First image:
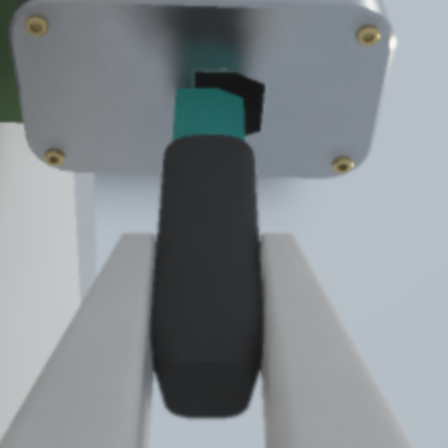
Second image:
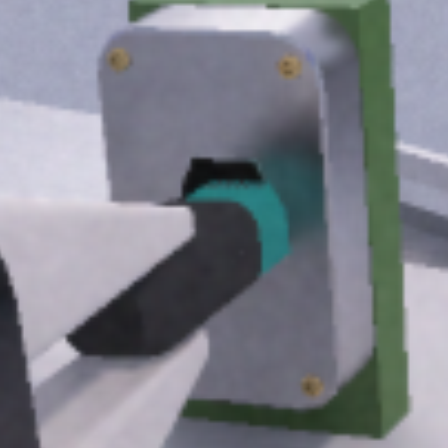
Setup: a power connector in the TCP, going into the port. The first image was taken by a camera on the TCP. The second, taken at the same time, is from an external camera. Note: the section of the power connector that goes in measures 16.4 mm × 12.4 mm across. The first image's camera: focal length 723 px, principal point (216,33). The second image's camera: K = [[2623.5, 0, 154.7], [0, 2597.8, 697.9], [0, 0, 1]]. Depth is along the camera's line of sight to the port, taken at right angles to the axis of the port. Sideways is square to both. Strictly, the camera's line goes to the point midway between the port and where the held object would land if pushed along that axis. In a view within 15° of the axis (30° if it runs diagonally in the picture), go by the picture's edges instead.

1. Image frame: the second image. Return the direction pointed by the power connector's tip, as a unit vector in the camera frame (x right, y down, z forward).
[0.45, -0.46, 0.76]
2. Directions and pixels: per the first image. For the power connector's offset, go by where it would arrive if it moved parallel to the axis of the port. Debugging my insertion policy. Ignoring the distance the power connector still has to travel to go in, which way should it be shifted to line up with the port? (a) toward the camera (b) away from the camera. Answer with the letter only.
a
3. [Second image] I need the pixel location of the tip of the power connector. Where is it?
(244,216)
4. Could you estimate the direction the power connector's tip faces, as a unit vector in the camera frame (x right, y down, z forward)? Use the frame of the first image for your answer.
[0.00, -0.59, 0.81]
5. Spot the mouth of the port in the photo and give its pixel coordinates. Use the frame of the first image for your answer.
(228,107)
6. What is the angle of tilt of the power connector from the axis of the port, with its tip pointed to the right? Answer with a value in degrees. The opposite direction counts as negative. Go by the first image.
0
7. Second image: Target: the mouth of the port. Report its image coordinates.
(226,196)
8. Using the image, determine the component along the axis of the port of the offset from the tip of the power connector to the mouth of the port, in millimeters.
0.2 mm
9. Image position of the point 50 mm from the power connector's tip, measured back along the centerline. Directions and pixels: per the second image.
(109,317)
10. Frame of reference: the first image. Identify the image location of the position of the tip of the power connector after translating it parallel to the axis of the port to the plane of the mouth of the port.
(209,119)
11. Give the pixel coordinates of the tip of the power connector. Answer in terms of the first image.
(209,120)
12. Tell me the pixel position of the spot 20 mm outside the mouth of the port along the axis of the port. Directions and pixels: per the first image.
(230,188)
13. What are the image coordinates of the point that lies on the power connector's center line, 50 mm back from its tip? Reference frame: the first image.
(206,374)
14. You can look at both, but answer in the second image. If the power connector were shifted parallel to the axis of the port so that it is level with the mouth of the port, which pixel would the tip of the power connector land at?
(244,216)
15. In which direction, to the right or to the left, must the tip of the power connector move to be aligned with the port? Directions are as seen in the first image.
right
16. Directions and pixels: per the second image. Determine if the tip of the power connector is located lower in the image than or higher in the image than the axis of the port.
lower
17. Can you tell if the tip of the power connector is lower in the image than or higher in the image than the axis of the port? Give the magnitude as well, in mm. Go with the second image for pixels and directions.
lower, 4.7 mm
